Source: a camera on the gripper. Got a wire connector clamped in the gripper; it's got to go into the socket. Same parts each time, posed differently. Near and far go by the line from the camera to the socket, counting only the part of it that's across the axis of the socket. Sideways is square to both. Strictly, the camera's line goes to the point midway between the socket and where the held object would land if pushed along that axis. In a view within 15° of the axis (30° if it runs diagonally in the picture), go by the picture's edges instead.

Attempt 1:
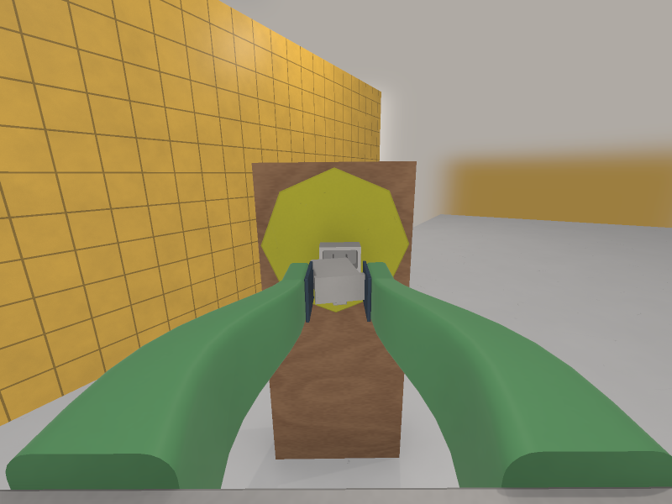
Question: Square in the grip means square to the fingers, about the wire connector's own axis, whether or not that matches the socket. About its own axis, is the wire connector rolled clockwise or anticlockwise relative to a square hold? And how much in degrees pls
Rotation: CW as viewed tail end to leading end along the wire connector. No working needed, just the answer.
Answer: clockwise, 0.1 deg

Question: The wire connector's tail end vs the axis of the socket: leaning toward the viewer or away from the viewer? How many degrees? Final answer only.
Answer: away, 0.7 deg

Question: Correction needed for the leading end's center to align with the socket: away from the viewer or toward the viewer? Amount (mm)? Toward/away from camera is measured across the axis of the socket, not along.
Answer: away, 0.1 mm

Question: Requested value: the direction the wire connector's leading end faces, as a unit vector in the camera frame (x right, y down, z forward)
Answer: [-0.19, -0.26, 0.95]

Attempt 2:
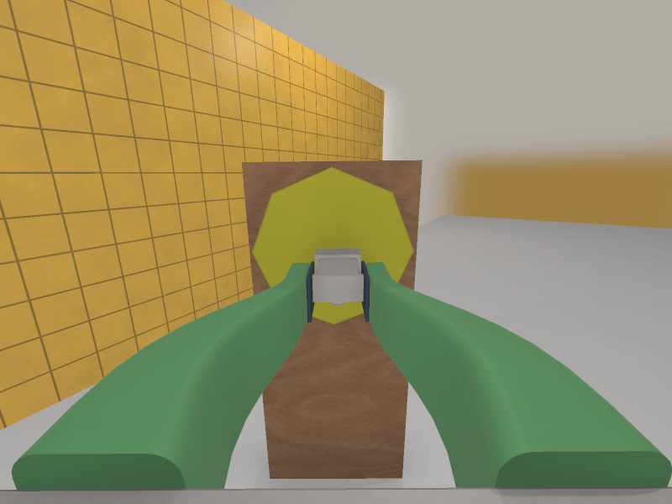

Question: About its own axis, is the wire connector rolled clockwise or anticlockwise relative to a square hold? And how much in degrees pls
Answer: 0.0 deg

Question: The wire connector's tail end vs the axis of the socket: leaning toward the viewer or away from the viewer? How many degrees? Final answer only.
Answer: toward, 0.5 deg

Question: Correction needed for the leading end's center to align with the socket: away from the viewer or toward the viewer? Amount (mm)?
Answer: 0.0 mm

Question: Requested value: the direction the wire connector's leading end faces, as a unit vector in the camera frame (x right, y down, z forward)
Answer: [0.01, -0.25, 0.97]

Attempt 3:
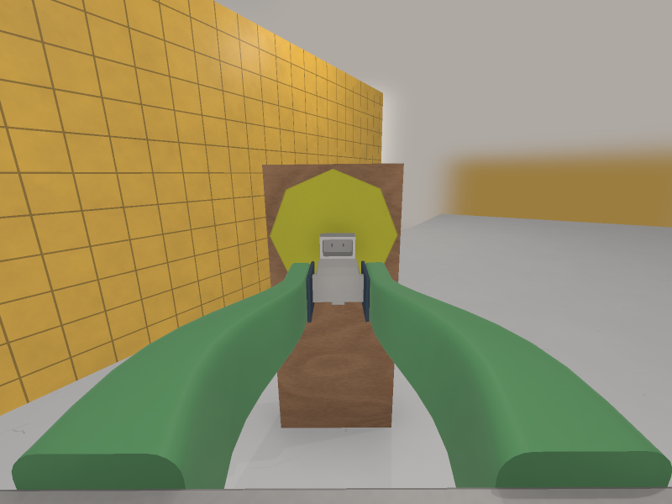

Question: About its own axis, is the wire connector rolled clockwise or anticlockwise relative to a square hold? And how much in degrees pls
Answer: 0.0 deg

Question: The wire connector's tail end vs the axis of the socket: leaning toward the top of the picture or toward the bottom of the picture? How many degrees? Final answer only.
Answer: 0.0 deg

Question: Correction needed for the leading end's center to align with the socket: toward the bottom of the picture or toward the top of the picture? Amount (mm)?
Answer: 0.0 mm

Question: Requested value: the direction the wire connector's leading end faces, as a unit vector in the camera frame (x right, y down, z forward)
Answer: [0.00, -0.26, 0.97]

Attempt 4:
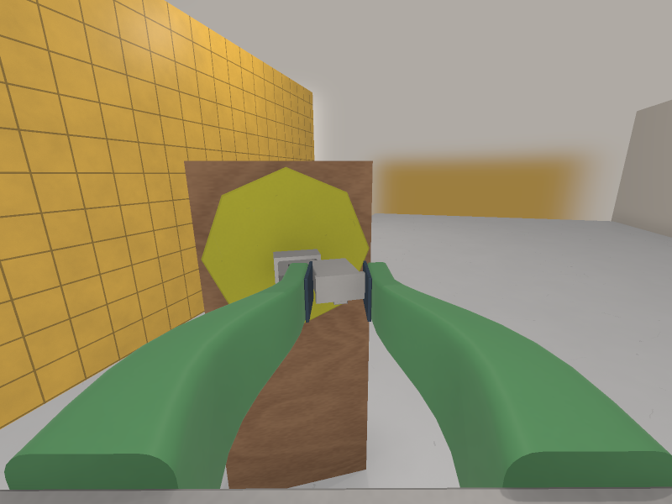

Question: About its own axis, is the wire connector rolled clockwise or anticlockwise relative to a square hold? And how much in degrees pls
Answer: anticlockwise, 0.3 deg

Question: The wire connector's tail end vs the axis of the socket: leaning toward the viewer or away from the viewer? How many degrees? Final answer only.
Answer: toward, 1.0 deg

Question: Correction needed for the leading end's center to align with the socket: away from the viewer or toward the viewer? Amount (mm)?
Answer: toward, 4.8 mm

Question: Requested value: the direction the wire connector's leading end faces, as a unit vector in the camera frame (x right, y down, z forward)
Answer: [-0.22, -0.23, 0.95]

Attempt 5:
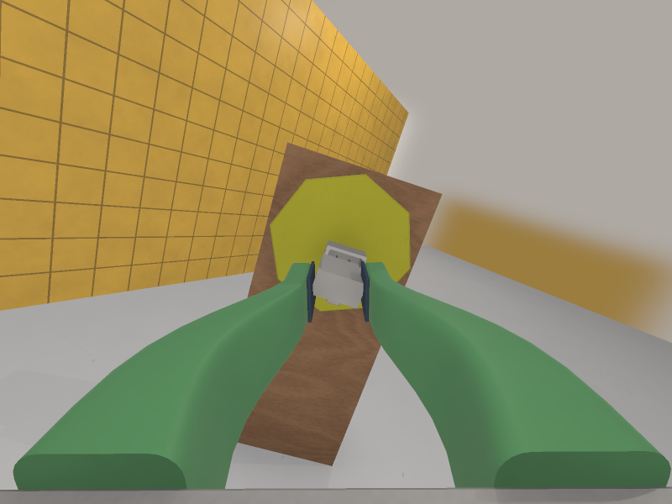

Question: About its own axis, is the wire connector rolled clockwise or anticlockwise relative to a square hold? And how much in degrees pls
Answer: clockwise, 18.9 deg

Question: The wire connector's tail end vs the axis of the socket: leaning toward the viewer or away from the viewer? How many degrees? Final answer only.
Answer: 0.0 deg

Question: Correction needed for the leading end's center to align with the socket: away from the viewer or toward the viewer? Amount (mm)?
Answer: away, 1.6 mm

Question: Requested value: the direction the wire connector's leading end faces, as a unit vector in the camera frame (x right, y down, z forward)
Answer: [0.00, -0.26, 0.97]
